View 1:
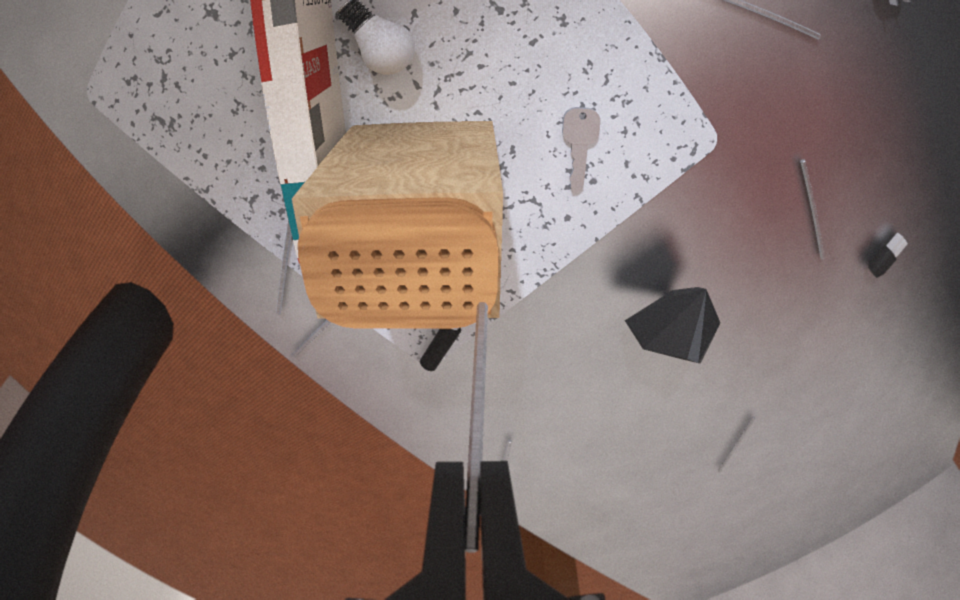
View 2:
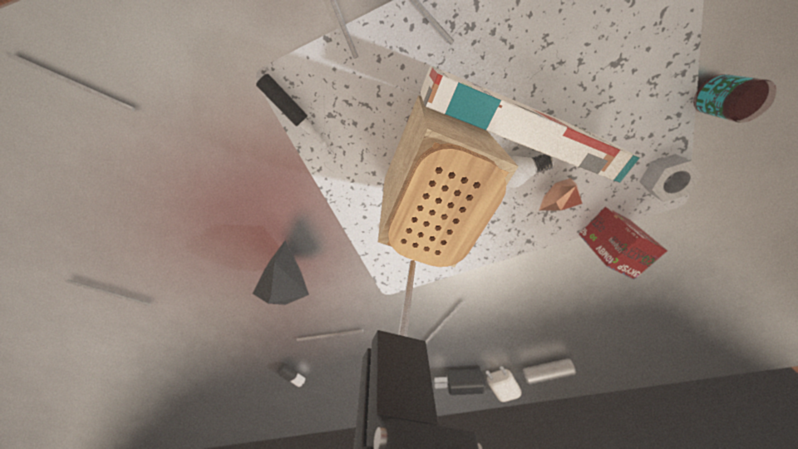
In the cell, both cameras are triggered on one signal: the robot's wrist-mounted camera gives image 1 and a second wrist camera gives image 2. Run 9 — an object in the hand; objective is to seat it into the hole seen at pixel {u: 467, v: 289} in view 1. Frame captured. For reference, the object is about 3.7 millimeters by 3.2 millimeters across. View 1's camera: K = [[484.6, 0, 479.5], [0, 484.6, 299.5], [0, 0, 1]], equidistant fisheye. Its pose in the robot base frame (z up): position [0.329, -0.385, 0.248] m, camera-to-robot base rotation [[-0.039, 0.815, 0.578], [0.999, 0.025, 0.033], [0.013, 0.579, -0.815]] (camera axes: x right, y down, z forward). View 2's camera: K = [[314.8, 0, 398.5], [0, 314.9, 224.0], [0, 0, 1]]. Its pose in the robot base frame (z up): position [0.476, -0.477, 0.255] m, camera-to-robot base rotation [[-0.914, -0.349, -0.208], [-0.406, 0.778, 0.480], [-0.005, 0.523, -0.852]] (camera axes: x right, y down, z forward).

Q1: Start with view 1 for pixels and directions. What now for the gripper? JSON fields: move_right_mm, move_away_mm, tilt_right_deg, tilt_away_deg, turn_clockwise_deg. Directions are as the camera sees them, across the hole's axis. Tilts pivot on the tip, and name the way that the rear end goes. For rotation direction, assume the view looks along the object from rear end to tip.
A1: {"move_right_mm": -5.0, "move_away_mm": 0.2, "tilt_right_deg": 3, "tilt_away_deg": -8, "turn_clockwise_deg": 0}
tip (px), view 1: (482, 305)
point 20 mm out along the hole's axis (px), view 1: (467, 324)
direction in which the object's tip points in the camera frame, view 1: [0.04, -0.69, 0.73]
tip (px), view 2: (412, 262)
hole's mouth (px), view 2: (415, 245)
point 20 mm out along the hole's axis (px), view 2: (416, 267)
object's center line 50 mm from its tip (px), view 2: (403, 327)
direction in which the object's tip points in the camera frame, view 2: [0.11, -0.44, 0.89]
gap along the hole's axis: 10 mm
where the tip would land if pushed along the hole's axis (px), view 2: (412, 251)
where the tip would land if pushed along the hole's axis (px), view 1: (481, 288)
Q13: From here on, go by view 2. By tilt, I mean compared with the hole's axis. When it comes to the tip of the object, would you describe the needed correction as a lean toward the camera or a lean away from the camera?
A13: Toward
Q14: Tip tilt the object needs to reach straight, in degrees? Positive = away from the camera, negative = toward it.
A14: -6°
